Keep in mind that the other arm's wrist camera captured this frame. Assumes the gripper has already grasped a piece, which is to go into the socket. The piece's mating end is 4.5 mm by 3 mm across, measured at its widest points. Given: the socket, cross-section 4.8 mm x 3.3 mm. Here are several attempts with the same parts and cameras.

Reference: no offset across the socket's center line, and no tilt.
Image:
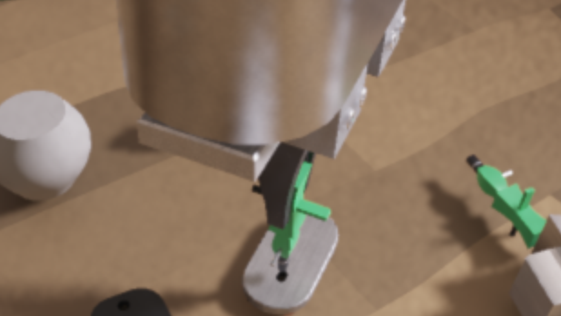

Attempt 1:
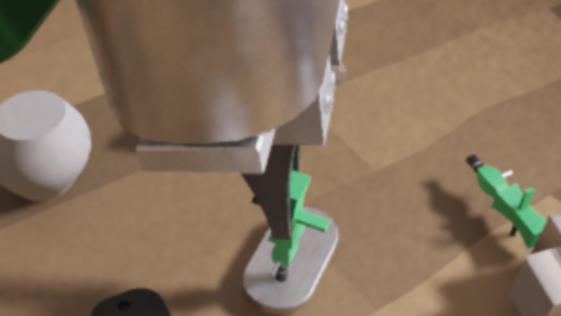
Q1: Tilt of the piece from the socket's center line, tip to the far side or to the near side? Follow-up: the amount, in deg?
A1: 0.3° to the near side
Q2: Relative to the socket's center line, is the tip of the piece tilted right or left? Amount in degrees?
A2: 0.2° left
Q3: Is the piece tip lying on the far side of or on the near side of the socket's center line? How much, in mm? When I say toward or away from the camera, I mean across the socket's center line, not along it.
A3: 0.0 mm
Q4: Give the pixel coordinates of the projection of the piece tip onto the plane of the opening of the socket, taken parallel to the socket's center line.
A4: (282, 276)

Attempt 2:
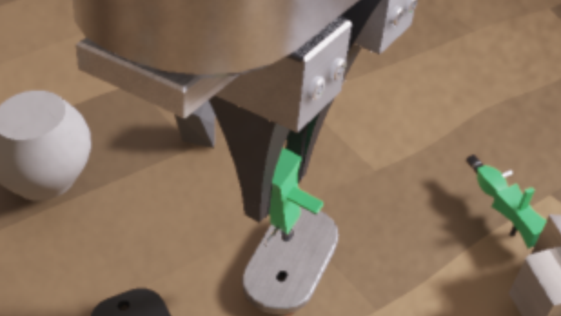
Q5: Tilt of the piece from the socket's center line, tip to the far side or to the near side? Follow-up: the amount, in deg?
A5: 15.6° to the far side
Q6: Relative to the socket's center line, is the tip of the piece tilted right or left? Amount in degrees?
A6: 5.8° right
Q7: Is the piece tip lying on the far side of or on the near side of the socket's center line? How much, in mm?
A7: 1.0 mm to the far side
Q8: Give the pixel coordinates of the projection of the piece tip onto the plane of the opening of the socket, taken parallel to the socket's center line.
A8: (284, 273)

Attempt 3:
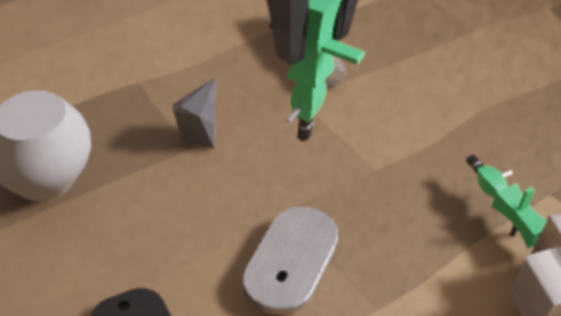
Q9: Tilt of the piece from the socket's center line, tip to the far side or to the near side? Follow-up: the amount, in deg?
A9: 0.0°
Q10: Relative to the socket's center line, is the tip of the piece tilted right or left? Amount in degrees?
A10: 0.0°
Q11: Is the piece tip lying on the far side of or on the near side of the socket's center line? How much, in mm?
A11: 0.5 mm to the near side
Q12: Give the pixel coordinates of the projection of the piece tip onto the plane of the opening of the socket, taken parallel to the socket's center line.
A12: (289, 278)

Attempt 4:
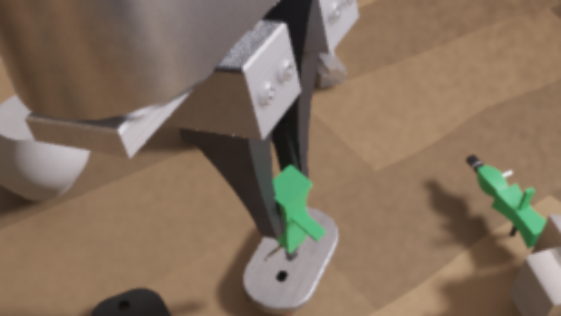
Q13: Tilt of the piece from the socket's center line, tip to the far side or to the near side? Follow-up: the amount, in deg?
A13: 14.0° to the far side
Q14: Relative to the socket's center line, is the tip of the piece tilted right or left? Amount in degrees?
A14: 4.0° right
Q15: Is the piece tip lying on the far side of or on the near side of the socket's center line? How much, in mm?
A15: 1.7 mm to the near side
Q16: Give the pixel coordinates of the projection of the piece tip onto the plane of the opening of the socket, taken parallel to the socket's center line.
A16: (289, 281)

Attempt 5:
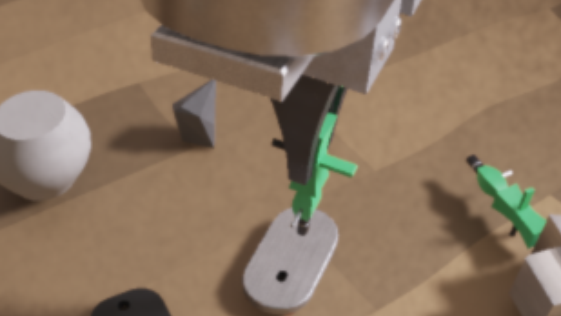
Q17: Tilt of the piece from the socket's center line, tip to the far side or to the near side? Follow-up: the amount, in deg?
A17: 0.0°
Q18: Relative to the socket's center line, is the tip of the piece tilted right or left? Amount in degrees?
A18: 0.0°
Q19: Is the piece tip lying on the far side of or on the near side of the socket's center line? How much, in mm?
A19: 1.2 mm to the near side
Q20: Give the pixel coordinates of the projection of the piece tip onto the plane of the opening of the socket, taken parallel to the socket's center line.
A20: (296, 280)

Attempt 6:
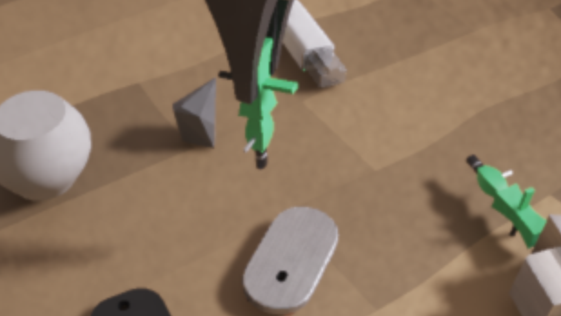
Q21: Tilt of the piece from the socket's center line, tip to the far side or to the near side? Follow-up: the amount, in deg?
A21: 7.0° to the near side
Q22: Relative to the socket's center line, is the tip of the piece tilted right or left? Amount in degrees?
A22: 5.9° right
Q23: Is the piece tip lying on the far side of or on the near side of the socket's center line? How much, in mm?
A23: 19.6 mm to the far side
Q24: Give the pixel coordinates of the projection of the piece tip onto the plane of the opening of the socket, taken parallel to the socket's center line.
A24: (258, 226)

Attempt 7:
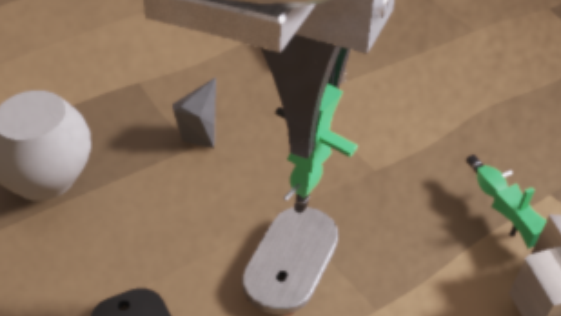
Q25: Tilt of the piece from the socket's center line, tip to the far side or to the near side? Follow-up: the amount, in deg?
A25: 0.3° to the far side
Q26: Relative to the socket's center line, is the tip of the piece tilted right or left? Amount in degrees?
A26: 2.2° left
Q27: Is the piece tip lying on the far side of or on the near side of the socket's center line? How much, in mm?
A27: 0.0 mm
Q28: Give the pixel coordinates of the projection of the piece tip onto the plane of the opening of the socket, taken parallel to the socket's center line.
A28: (292, 277)
